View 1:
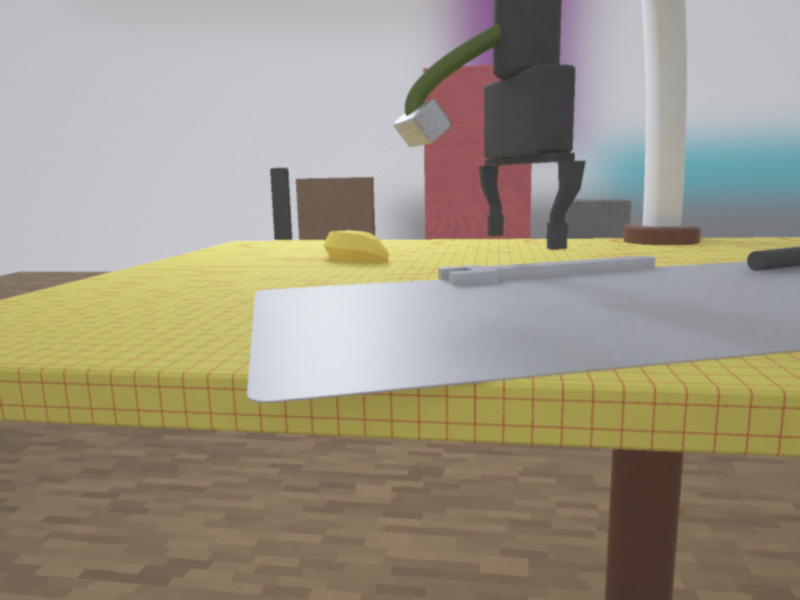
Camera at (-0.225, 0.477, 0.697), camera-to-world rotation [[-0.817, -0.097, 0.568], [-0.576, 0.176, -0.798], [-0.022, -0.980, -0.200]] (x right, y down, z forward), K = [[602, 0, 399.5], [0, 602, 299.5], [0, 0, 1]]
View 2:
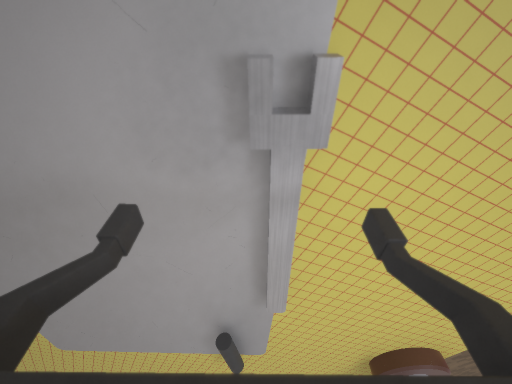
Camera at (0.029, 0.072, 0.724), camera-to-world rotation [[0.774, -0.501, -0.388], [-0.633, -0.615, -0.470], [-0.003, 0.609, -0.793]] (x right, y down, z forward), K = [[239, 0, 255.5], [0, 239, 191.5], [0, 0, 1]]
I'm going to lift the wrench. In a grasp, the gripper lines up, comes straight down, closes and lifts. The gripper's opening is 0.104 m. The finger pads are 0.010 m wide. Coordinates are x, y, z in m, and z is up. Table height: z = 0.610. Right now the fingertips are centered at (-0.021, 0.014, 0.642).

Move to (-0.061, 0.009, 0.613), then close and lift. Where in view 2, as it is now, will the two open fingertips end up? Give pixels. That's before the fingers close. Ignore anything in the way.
(128, 216) and (291, 219)

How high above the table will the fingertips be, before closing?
0.003 m

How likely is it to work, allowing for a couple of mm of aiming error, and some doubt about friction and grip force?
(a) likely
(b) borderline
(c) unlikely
b

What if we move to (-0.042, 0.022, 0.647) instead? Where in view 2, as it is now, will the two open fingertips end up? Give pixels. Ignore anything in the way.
(95, 232) and (317, 235)
